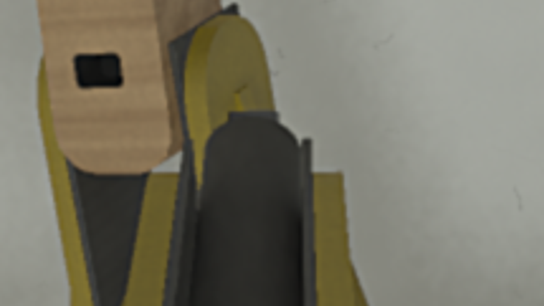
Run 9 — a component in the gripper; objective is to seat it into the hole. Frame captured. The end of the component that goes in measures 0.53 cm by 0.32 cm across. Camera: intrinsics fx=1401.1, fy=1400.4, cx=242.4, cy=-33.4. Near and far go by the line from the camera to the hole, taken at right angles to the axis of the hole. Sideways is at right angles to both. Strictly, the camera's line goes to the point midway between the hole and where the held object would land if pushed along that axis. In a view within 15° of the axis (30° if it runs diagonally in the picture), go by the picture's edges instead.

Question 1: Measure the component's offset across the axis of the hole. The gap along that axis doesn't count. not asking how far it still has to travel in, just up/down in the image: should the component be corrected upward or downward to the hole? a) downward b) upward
b
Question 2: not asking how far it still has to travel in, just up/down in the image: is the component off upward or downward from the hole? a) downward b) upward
a
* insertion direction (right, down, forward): [0.42, -0.16, 0.90]
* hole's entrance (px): (98, 70)
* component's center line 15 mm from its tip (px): (250, 206)
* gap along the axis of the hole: 1.4 mm
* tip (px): (253, 123)
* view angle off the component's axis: 30.6 degrees
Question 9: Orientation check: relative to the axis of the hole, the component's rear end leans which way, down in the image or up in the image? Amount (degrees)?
23.8 degrees down
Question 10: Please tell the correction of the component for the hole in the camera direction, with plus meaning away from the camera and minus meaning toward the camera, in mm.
+14.9 mm
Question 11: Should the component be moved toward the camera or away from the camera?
away from the camera
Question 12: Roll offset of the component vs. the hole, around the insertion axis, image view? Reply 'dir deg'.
cw 9.7
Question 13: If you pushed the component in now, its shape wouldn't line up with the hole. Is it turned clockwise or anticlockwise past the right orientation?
It's turned clockwise past it.
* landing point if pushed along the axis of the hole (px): (259, 119)
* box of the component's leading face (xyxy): [227, 109, 279, 137]
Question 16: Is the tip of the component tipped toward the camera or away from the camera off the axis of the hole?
away
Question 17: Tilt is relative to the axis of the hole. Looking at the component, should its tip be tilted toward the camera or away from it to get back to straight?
toward
